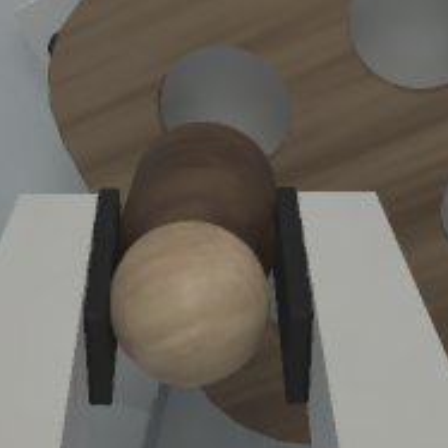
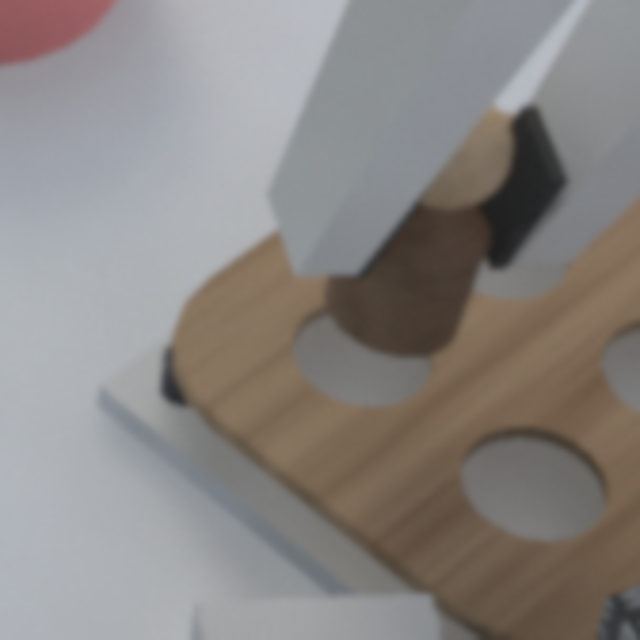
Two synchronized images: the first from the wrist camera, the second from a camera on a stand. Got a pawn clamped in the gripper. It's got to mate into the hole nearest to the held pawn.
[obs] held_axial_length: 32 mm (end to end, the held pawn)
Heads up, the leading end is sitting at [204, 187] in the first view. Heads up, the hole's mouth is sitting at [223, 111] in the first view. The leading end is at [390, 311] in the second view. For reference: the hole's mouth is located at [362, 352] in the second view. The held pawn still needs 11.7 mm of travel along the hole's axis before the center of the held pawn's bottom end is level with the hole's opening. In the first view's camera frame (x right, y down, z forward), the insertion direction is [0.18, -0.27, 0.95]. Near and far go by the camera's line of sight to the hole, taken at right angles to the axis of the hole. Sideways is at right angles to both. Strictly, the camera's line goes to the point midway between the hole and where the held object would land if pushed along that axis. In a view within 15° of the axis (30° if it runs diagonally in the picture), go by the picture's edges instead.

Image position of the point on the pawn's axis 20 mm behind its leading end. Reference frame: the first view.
[193, 274]
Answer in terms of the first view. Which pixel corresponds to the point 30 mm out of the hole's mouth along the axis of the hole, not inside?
[165, 223]
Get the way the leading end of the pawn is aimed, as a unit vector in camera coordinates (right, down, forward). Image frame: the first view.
[0.05, -0.25, 0.97]
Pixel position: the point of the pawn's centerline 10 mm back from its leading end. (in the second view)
[412, 246]
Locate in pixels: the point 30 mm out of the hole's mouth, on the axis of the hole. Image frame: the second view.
[394, 168]
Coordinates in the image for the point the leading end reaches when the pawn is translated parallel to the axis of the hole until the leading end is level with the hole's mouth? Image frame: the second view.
[377, 381]
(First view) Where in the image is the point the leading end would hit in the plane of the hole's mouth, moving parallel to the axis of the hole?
[223, 146]
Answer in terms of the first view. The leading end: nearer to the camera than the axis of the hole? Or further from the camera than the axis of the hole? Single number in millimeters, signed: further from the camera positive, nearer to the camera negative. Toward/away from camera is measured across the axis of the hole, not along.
4
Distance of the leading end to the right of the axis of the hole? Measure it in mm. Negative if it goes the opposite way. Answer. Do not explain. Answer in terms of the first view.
2
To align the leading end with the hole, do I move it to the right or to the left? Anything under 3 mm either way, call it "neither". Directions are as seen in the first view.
neither
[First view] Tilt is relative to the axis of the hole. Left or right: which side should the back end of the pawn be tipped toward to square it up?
Left
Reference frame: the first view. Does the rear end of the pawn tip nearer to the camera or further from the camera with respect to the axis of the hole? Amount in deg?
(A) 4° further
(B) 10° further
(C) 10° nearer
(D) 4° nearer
D
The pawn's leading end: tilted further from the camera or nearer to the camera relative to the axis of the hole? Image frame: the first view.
Further
